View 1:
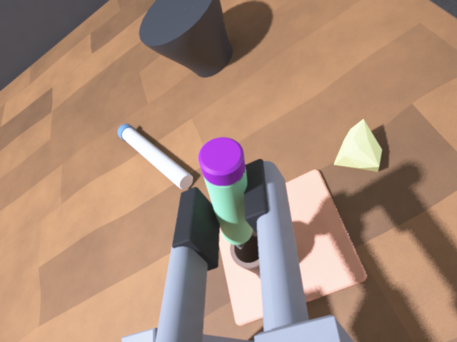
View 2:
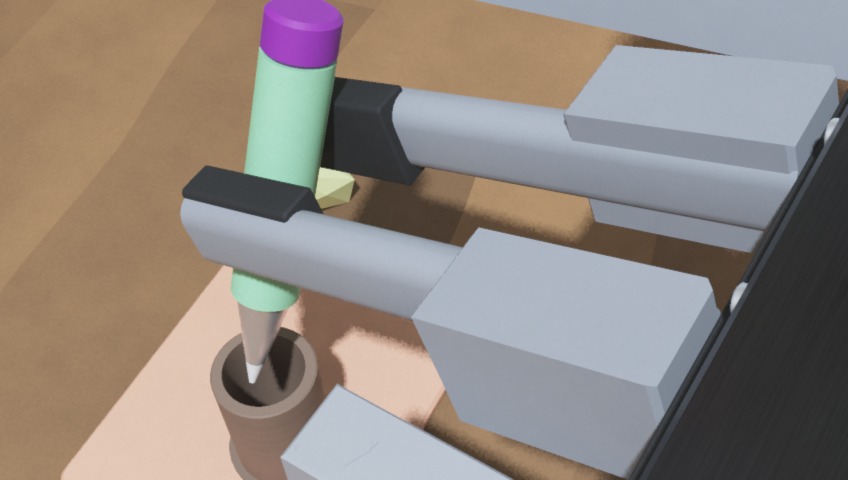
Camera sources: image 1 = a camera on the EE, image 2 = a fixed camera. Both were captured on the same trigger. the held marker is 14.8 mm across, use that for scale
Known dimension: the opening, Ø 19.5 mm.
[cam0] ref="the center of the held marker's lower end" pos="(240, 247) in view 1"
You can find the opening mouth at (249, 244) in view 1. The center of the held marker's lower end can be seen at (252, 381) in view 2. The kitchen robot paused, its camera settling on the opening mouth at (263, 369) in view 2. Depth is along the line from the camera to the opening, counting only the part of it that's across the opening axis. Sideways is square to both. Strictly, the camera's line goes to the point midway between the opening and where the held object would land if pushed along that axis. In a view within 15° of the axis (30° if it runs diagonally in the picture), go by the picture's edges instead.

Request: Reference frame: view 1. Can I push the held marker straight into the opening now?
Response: No. Swing the held marker's back end 15 degrees toward the bottom of the picture and 18 degrees to the far side, pivoting on its leading end. Shift the held marker 4 mm toward the top of the picture and 3 mm to the near side. Then guide it straight in.
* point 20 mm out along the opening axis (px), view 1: (232, 234)
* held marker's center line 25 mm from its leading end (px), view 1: (237, 230)
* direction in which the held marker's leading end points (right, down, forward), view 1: [0.09, 0.52, 0.85]
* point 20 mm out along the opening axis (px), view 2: (247, 321)
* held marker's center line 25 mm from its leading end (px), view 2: (264, 293)
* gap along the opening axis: 2 mm
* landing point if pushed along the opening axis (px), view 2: (253, 385)
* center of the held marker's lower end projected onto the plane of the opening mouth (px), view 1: (242, 248)
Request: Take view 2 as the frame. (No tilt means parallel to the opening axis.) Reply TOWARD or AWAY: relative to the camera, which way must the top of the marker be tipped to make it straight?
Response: TOWARD
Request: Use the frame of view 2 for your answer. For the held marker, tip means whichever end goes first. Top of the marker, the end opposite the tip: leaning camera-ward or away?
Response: Away
